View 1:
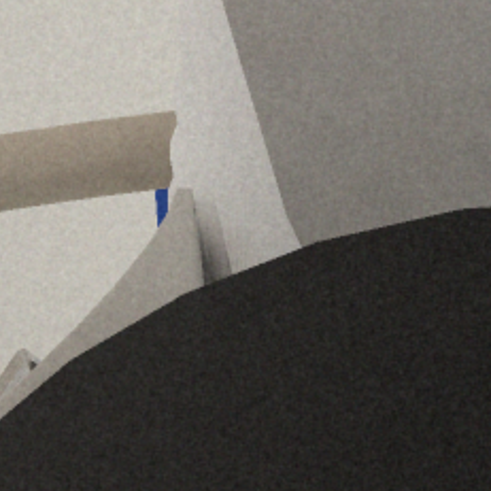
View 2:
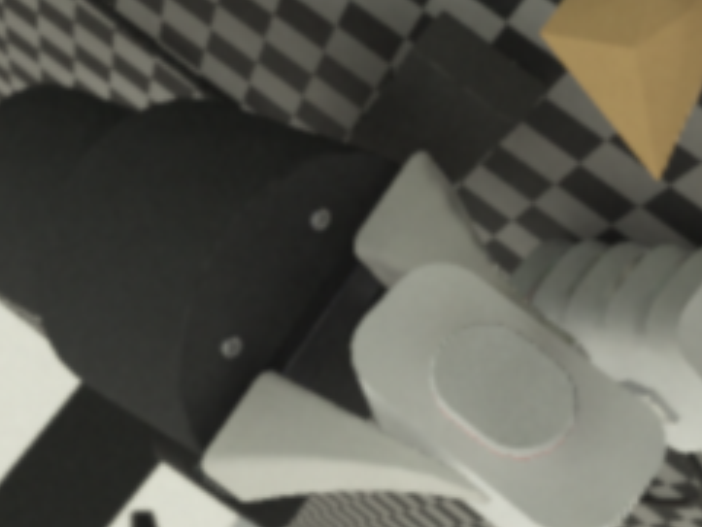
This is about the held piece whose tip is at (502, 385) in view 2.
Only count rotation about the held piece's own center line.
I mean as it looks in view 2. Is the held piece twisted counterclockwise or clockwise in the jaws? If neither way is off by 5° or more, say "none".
Clockwise
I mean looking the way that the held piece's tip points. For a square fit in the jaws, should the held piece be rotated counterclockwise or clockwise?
Clockwise
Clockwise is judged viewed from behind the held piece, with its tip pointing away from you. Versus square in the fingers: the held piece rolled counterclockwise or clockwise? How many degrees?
Counterclockwise, 8.4°
